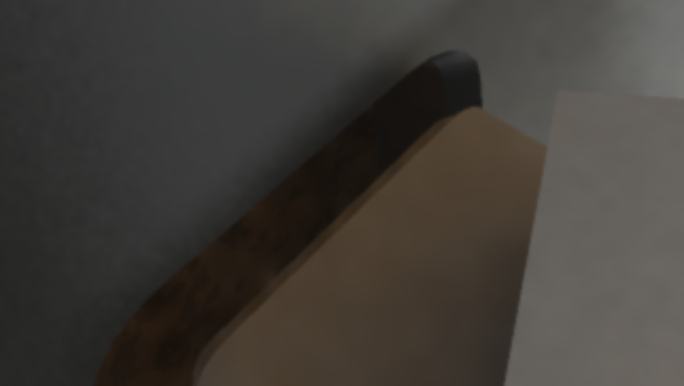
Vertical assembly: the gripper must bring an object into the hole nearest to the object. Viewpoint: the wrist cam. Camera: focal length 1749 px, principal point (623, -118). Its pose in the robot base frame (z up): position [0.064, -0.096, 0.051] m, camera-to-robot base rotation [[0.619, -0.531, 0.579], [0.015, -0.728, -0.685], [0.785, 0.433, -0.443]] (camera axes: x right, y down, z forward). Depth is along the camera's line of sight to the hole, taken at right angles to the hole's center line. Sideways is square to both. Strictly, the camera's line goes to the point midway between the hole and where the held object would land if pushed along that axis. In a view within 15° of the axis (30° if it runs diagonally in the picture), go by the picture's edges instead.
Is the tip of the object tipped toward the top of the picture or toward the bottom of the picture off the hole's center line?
down
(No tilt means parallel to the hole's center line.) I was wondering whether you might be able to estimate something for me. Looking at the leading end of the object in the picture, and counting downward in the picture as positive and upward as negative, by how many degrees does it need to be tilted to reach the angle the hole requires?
-3°
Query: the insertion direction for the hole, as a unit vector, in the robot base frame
[0.00, 0.00, -1.00]
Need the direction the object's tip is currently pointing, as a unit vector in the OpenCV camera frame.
[-0.81, -0.39, 0.44]
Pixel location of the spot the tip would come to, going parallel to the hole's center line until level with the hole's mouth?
(337, 324)
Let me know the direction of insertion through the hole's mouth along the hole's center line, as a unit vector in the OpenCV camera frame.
[-0.79, -0.43, 0.44]
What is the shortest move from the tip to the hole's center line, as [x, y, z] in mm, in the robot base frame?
[-0.8, 0.8, 0.0]
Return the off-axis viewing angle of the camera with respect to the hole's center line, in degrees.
63°
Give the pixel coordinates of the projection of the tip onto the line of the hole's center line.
(332, 336)
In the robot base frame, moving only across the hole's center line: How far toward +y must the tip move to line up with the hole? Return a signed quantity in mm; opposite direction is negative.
1
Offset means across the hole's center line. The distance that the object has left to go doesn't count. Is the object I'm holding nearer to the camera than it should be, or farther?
It's farther than it should be.
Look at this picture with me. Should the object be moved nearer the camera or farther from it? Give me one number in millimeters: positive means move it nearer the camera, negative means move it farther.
+1 mm
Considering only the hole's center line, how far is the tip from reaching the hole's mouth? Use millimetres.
1 mm
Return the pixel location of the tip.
(349, 333)
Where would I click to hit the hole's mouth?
(320, 327)
